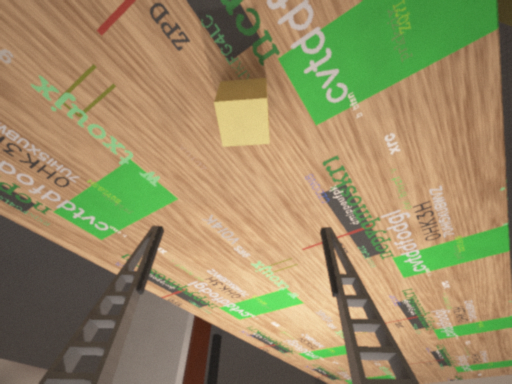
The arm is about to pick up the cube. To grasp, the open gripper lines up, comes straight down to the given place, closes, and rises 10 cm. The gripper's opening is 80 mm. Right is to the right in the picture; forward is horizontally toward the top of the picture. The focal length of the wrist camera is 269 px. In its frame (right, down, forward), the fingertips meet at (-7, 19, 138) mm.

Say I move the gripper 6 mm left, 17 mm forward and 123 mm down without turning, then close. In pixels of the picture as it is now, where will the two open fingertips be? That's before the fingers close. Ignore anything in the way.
(192, 93) and (292, 93)

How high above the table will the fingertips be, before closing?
10 mm

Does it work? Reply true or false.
true
